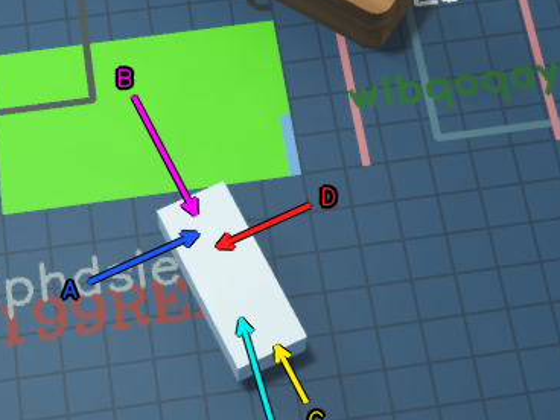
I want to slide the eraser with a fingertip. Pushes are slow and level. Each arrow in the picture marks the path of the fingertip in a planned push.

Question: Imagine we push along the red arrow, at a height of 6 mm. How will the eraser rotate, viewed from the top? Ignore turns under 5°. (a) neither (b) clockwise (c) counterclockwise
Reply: c

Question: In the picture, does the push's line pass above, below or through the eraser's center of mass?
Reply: Above it

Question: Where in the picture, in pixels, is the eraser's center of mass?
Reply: [230, 280]

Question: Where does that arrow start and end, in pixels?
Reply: From [308, 205] to [218, 246]
